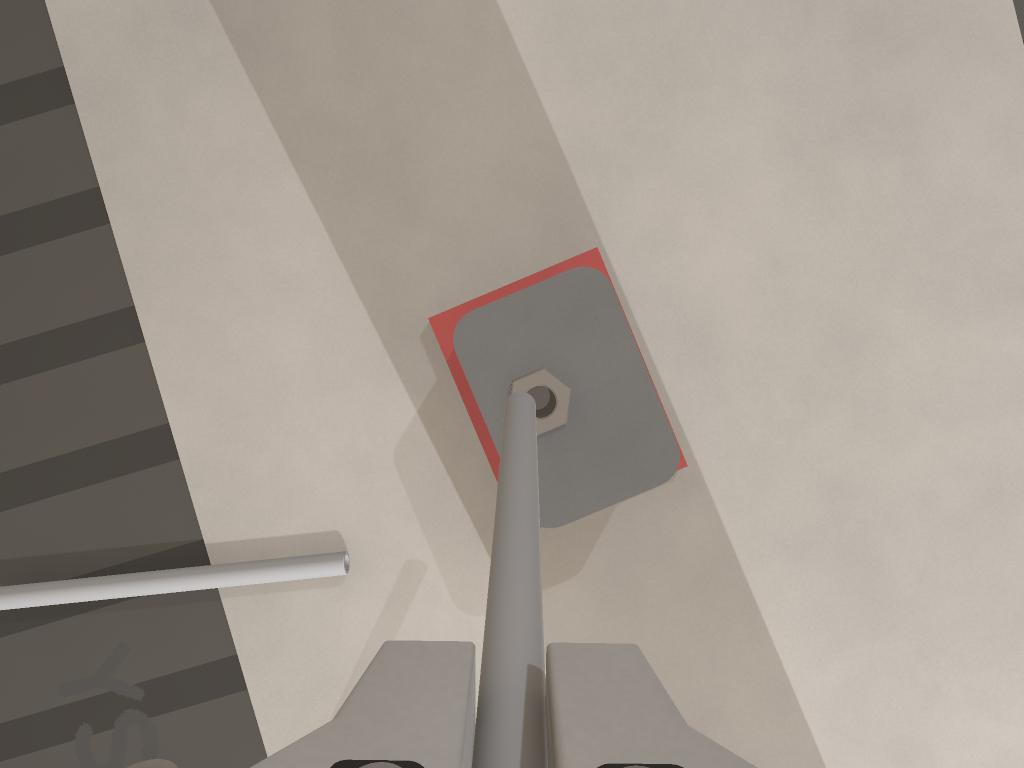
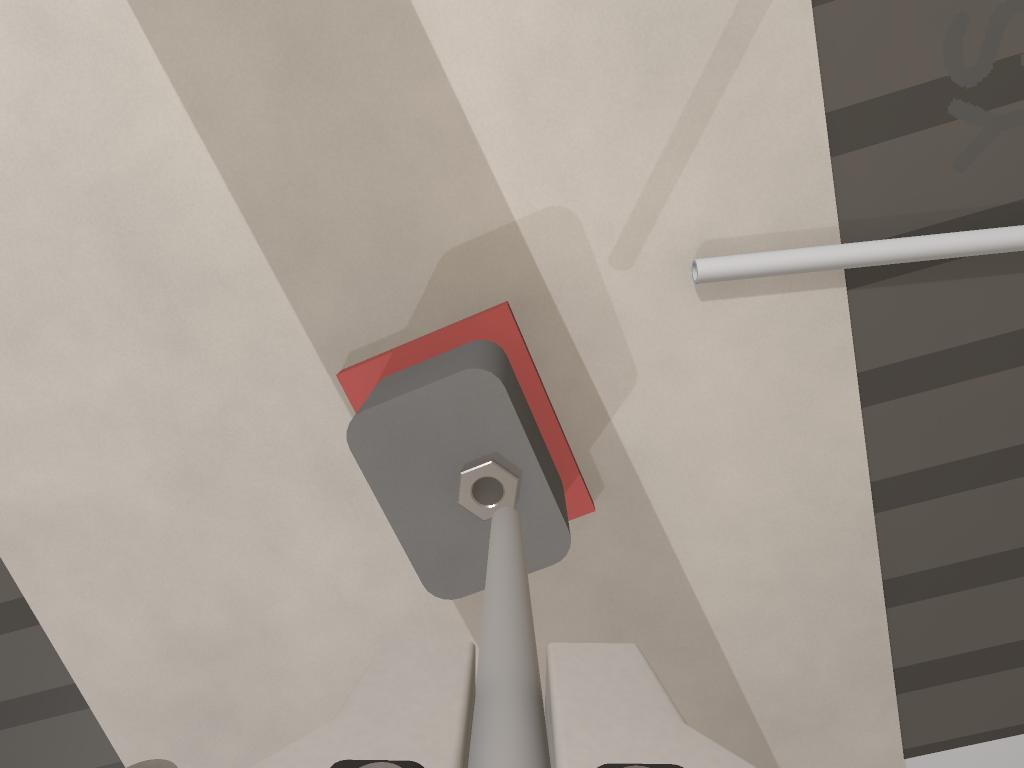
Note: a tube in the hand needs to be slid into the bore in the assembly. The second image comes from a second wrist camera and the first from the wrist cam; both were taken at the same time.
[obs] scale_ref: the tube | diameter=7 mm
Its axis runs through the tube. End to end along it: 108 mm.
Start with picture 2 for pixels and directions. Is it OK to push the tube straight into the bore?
No. Tilt the tube's tail end 18° away from the viewer, pivoting on its tip. Shift the tube 5 mm to the left. Then guide it straight in.
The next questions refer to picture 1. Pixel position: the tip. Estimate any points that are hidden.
(520,405)
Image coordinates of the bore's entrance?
(540,402)
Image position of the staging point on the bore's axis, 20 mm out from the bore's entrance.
(543,407)
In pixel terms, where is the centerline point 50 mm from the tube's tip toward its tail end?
(517,526)
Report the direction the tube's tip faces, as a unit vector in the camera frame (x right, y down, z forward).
[0.02, -0.33, 0.94]
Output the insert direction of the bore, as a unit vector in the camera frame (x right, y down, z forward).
[0.00, -0.03, 1.00]
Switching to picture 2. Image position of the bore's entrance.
(487,492)
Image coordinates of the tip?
(506,521)
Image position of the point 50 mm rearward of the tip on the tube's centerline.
(507,592)
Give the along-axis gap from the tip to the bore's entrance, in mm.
15 mm
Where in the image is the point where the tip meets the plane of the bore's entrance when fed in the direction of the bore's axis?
(507,492)
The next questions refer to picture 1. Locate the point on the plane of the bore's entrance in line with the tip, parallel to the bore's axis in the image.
(519,401)
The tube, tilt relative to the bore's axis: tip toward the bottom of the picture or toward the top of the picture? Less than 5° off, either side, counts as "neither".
Up
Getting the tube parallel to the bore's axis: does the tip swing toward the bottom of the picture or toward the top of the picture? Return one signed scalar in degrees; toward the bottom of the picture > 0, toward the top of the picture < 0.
17
